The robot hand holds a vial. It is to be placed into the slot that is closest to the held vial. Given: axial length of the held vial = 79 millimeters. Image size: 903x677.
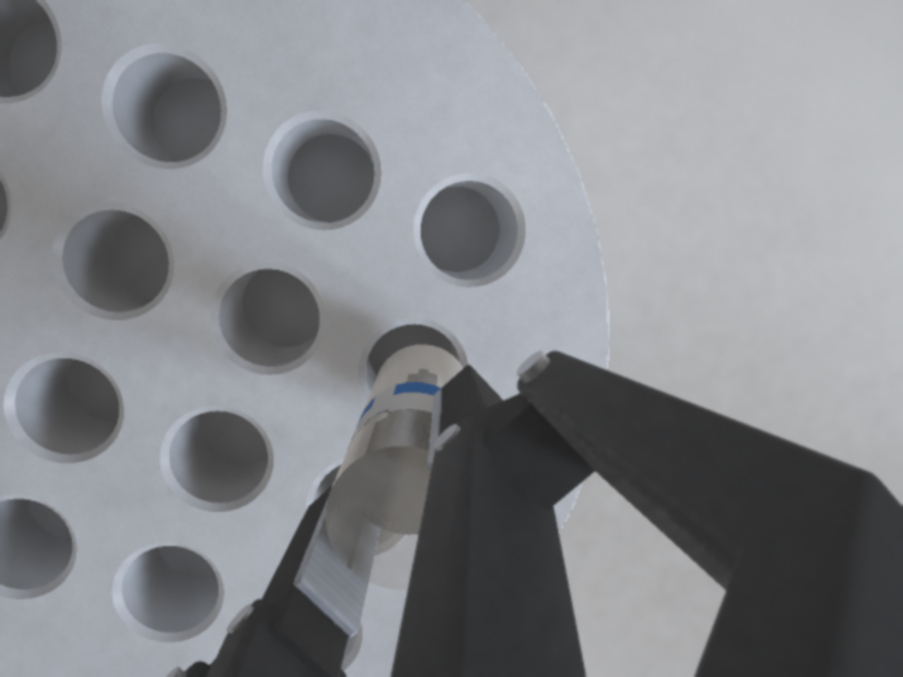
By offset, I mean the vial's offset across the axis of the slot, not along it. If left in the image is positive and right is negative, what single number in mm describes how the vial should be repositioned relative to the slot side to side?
+1.8 mm
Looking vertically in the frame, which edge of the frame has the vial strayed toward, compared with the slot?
The bottom edge
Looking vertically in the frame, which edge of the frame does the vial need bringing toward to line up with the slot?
The top edge
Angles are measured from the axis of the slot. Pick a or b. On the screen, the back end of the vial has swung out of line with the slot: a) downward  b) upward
a
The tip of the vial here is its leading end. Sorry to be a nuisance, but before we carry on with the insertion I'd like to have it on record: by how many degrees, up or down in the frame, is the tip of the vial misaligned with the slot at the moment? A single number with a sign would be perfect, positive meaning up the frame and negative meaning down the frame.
+2°
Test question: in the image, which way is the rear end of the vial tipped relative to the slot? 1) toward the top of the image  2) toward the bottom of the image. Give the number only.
2
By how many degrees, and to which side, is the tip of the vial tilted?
5° to the right
